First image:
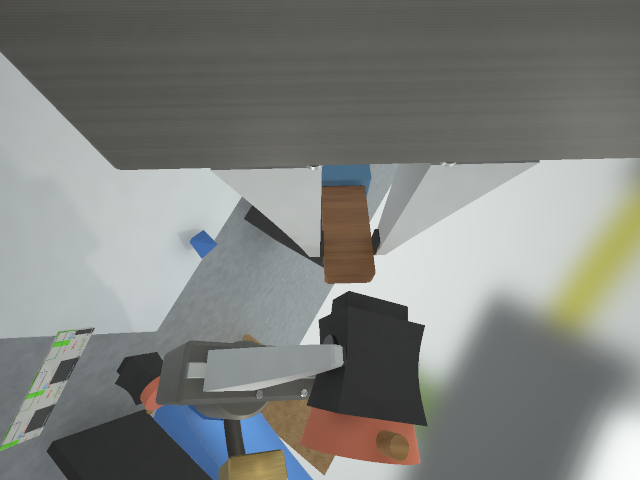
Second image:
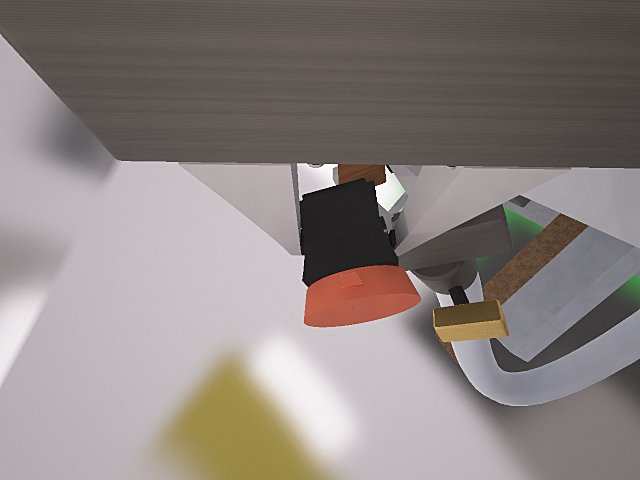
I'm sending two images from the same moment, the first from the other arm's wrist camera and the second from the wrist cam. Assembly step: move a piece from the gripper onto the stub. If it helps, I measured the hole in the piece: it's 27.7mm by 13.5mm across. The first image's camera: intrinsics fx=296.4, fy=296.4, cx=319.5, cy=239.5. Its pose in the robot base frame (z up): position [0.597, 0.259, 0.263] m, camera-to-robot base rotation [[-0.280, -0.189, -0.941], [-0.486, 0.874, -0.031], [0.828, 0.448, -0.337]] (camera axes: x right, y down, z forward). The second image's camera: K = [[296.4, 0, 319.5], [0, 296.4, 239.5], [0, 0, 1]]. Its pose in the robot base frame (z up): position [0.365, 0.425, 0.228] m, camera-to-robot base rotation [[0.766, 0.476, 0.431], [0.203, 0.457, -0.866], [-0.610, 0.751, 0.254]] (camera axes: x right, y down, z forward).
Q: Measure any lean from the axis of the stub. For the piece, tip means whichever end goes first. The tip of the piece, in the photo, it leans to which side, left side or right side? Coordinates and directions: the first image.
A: right
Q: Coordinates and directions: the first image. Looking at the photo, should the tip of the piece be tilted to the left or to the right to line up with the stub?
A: To the left.
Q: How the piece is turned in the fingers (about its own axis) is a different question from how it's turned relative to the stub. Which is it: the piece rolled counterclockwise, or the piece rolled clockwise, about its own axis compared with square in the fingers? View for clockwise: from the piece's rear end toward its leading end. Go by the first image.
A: counterclockwise
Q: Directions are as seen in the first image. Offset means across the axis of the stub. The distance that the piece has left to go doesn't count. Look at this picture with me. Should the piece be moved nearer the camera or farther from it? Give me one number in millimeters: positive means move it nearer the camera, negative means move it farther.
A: +12.6 mm
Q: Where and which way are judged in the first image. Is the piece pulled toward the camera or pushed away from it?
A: pushed
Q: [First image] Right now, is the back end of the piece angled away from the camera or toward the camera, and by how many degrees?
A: Toward the camera, 3.1 degrees
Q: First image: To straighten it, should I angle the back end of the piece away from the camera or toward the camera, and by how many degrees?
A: Away from the camera, 3.1 degrees
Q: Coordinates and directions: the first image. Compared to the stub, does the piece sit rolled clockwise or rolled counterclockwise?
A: clockwise
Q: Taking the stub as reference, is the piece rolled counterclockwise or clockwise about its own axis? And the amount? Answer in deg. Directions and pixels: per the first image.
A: clockwise, 20.8°
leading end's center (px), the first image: (369, 303)
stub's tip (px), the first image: (349, 280)
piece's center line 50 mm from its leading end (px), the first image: (362, 408)
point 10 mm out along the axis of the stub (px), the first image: (351, 300)
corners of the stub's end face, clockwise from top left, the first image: (328, 279), (371, 277), (369, 282), (328, 283)
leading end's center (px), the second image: (336, 197)
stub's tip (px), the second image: (362, 186)
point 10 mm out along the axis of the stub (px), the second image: (363, 201)
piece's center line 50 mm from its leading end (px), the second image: (354, 279)
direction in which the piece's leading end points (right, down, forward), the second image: [-0.14, -0.86, 0.49]
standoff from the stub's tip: 9.1 mm
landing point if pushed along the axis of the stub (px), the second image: (336, 183)
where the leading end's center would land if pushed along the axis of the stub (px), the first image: (367, 286)
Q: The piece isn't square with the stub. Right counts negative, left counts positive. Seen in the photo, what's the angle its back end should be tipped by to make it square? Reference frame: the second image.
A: 9.5°
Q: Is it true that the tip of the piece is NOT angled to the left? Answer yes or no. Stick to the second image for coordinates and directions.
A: no
